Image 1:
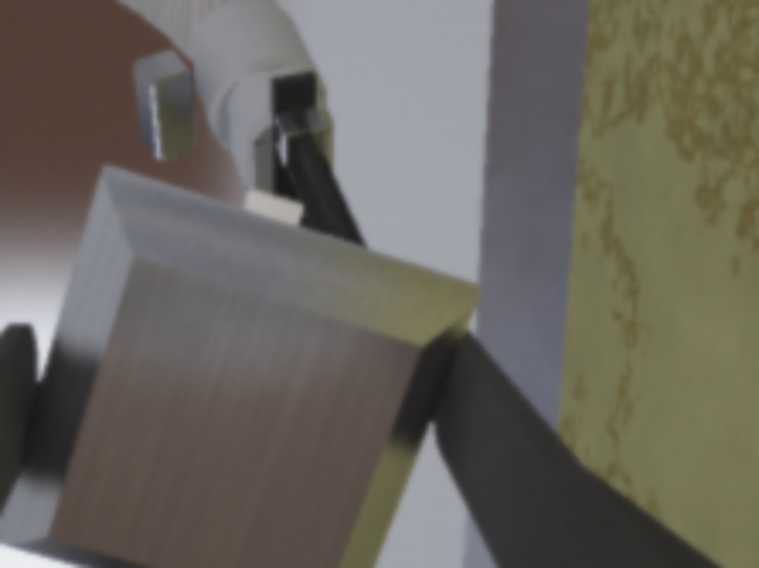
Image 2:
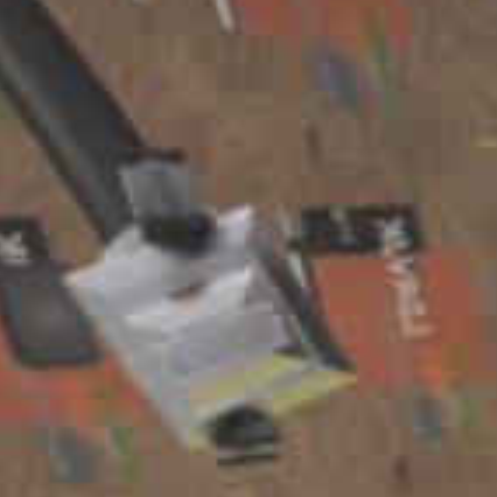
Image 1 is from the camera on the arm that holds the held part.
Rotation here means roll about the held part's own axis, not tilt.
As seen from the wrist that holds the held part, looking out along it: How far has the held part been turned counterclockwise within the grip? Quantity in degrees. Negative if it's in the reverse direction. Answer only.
-17.9
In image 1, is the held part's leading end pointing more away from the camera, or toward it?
away
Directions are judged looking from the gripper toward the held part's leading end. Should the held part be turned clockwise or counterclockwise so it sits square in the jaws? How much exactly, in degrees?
counterclockwise, 17.9°
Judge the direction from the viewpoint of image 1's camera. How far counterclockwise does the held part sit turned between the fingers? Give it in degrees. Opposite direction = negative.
-17.9
